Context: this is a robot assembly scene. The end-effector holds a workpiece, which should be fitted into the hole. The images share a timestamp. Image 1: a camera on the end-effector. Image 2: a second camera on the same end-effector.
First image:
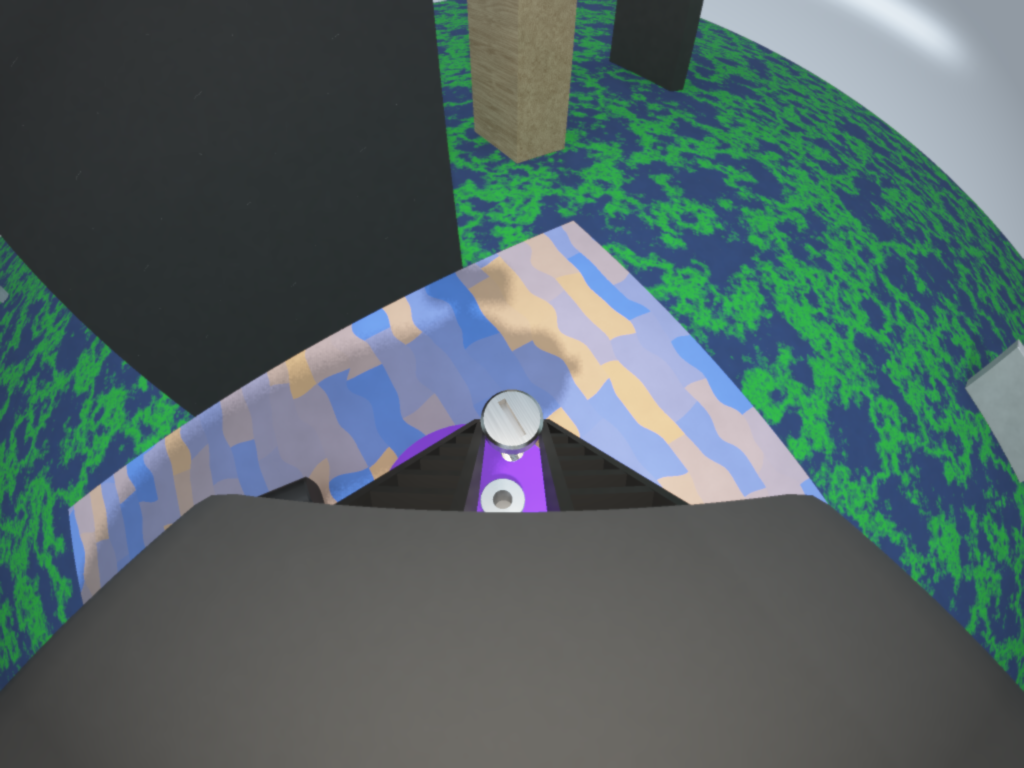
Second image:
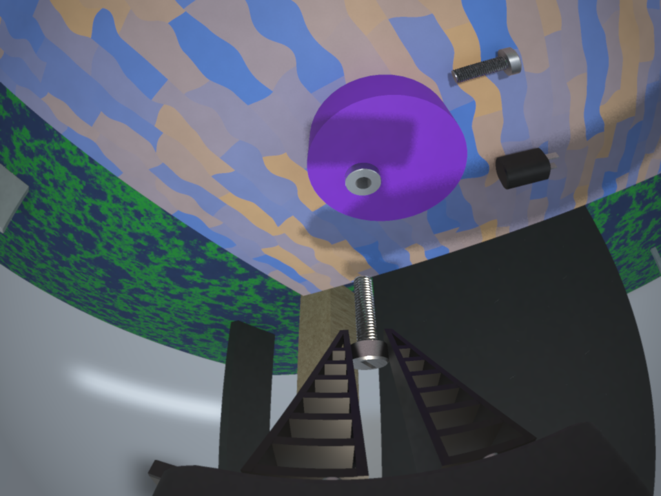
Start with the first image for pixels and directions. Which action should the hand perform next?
Swing the workpiece's tail end 7.7° up in the image, pivoting on its tip. Shift the workpiece 5 mm left and 5 mm down in the image. Then guide it straight in.

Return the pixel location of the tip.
[512, 449]

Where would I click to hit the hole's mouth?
[502, 499]

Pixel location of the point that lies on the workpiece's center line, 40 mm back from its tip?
[512, 424]

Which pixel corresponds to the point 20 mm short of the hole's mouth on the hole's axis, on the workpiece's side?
[501, 491]

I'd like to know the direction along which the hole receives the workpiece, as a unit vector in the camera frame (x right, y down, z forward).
[0.00, 0.47, 0.88]

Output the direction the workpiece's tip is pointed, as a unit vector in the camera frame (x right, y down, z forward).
[0.00, 0.35, 0.94]

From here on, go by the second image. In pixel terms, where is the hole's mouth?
[363, 183]

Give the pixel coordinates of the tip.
[362, 280]

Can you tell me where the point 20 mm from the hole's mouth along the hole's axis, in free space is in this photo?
[365, 204]

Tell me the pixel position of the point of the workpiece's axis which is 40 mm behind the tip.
[367, 349]

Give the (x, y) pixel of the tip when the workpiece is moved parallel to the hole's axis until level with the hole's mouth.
[355, 187]

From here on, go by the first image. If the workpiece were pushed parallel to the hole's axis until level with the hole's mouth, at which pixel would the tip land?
[512, 491]
